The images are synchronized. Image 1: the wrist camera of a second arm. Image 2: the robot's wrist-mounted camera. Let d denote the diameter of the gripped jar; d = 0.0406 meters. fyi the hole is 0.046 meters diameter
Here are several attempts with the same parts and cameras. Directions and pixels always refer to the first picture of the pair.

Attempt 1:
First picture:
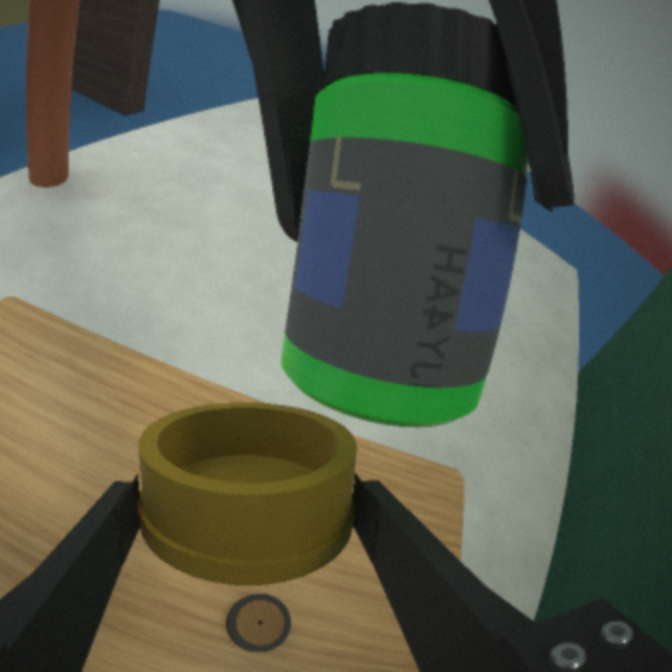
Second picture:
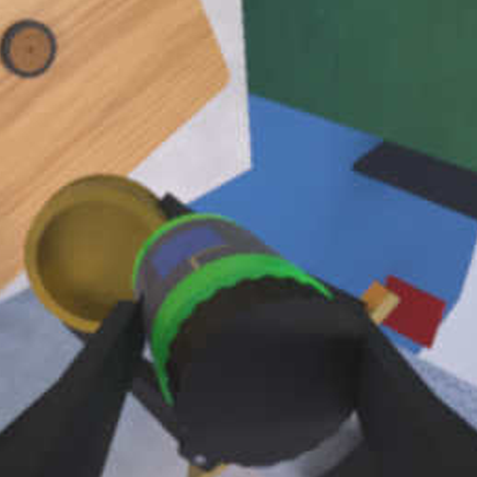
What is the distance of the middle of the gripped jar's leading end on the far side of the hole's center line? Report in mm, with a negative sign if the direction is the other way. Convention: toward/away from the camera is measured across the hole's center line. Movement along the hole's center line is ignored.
-18

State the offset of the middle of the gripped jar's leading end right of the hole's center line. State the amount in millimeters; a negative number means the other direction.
+29

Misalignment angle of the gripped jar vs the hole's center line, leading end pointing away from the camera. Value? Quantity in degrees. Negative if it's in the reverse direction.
+6
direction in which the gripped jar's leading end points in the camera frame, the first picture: [-0.12, 0.97, 0.23]

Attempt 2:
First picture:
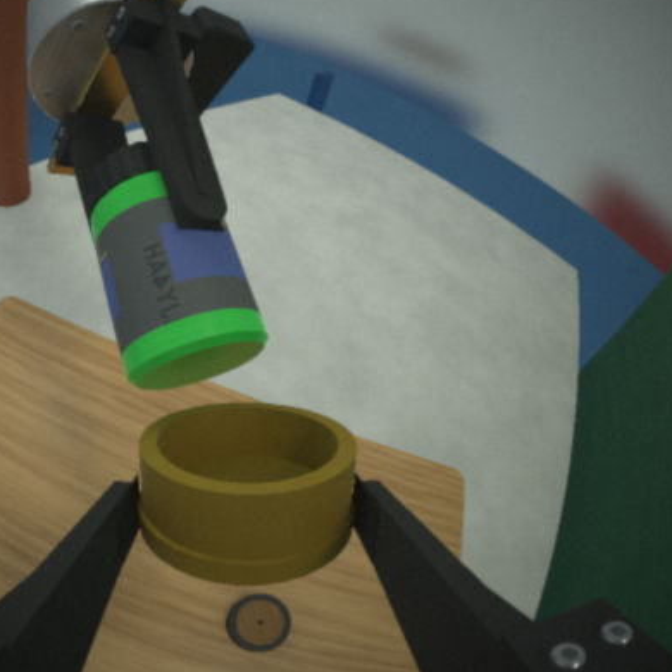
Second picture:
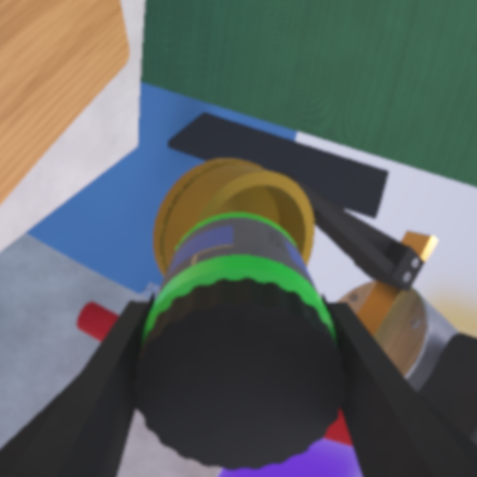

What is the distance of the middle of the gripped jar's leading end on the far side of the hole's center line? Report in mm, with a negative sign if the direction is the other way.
+13

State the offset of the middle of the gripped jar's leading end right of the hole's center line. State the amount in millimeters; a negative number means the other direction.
-12

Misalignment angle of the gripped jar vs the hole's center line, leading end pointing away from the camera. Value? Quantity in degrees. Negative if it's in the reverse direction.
-28
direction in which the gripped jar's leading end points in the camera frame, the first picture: [0.32, 0.89, -0.33]

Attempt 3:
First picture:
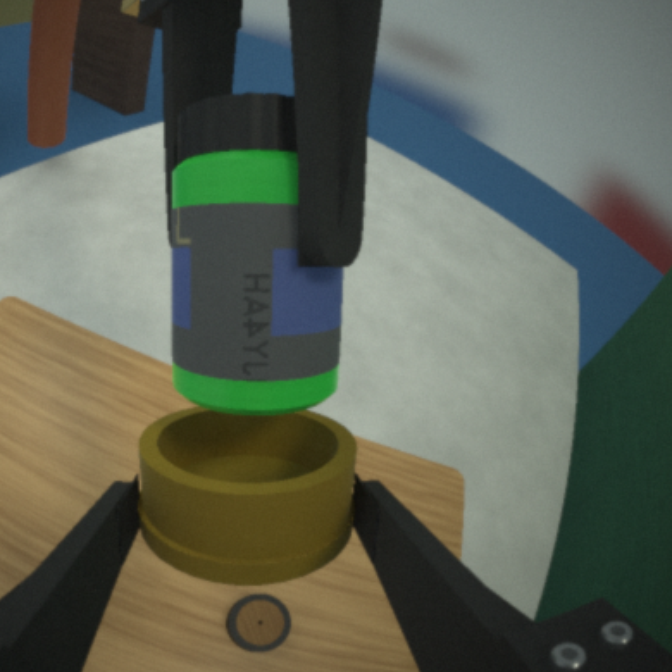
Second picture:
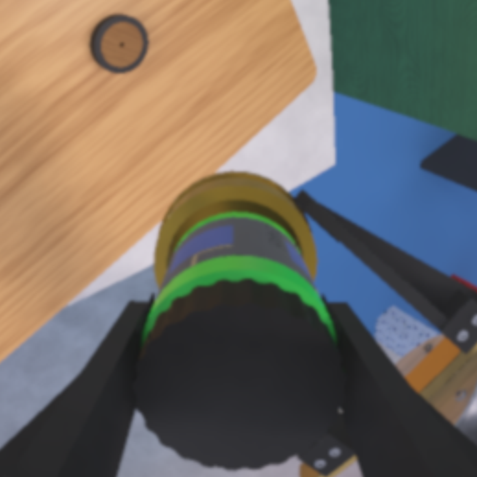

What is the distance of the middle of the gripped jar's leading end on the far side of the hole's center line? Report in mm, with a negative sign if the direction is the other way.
+1

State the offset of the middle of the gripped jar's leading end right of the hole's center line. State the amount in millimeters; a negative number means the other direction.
+2

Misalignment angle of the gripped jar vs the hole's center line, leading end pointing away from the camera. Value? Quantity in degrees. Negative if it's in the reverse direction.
0
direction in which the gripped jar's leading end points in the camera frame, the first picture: [-0.01, 0.99, 0.12]
